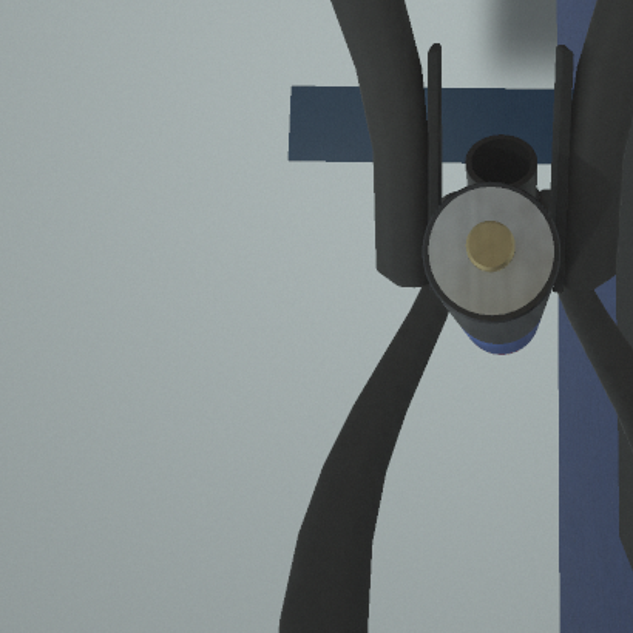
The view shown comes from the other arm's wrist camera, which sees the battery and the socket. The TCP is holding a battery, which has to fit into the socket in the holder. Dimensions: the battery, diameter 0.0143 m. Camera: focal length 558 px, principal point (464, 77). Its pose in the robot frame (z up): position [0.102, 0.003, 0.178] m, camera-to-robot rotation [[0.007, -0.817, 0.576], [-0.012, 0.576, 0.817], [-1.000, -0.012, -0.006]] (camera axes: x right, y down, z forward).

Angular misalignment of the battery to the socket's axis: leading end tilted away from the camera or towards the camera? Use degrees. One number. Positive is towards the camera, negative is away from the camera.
-19.5

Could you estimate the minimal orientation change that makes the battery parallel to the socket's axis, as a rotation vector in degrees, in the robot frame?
[0, 2, 19]

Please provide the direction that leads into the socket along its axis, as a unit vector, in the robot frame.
[-0.24, 0.97, -0.08]

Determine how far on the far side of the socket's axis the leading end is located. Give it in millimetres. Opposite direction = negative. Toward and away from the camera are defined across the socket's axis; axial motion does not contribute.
-41.7

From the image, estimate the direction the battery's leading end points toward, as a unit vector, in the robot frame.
[0.10, 0.99, -0.09]

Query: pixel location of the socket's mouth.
(501, 161)

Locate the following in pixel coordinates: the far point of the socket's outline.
(500, 139)

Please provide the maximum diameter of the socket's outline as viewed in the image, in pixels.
60

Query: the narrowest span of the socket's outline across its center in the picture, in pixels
46

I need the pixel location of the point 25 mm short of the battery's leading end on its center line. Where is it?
(496, 287)

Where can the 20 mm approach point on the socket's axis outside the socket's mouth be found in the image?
(499, 101)

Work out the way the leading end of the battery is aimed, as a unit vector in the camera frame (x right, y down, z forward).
[0.08, 0.49, 0.87]

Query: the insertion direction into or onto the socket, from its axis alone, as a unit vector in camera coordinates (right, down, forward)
[0.07, 0.76, 0.65]

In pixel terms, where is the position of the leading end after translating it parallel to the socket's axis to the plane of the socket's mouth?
(501, 330)
